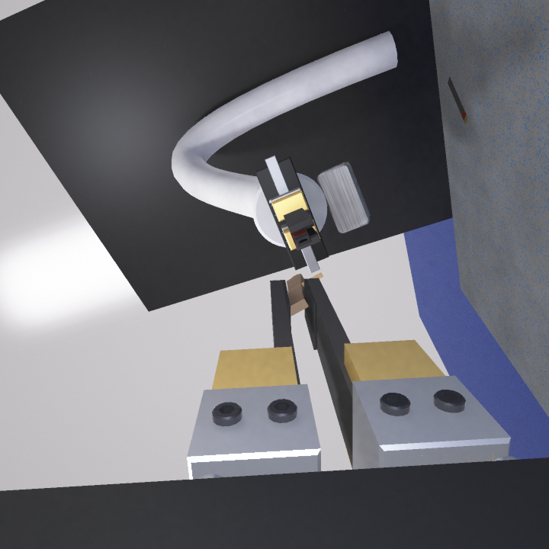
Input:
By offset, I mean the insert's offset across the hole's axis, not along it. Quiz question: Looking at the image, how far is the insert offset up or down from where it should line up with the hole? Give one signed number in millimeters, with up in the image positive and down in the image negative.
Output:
-6.2 mm
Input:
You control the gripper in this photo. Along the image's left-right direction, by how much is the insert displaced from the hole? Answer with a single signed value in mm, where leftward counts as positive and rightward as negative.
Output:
+8.1 mm
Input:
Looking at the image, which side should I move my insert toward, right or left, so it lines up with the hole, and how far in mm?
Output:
Right, 8.1 mm
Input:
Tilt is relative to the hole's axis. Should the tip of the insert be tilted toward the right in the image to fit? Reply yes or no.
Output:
no
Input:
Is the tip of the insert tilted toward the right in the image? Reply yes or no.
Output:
yes
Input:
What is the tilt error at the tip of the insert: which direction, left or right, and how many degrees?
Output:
Right, 3°
